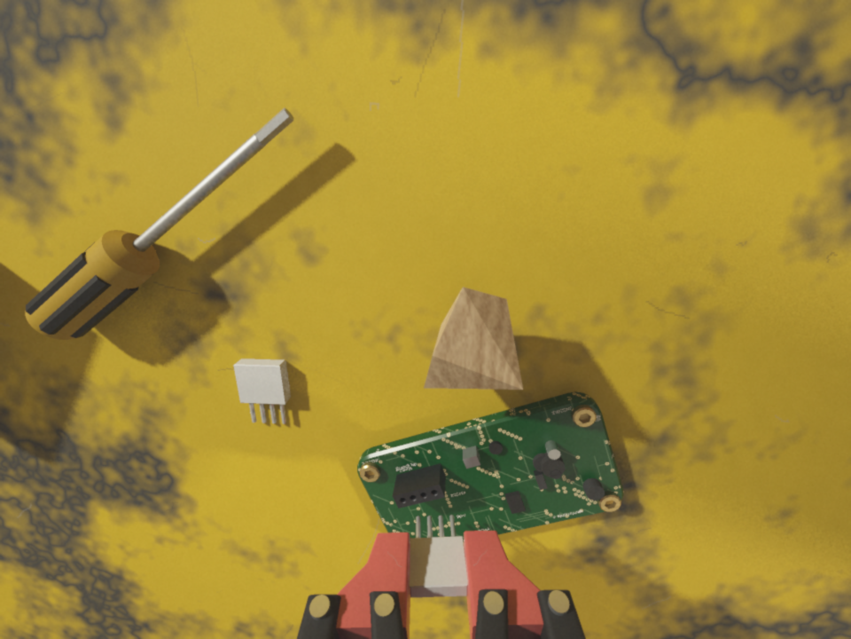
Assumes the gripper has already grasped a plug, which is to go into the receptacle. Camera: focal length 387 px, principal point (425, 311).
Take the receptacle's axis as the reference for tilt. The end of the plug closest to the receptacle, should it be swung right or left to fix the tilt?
It should be swung right.
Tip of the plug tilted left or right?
Left
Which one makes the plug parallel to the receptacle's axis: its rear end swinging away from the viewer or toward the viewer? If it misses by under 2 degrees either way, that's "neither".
Toward
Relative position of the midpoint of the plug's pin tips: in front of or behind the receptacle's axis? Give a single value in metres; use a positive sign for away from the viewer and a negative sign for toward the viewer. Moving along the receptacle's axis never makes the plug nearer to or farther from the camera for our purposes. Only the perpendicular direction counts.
0.007
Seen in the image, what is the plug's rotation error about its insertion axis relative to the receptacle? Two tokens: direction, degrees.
clockwise 20
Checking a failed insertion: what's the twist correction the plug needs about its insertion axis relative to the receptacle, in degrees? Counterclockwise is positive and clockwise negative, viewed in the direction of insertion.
20°
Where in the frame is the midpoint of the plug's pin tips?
(435, 517)
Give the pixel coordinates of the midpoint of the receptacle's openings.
(418, 496)
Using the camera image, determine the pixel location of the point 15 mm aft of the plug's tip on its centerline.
(437, 564)
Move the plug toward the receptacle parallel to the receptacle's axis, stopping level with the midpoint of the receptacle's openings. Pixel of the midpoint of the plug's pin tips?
(435, 515)
